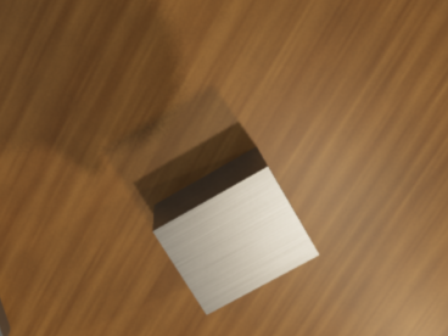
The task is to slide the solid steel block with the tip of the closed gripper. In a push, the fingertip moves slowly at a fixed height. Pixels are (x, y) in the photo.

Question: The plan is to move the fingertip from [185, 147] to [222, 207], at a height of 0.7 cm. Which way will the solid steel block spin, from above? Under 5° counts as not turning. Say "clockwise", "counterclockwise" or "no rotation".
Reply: no rotation
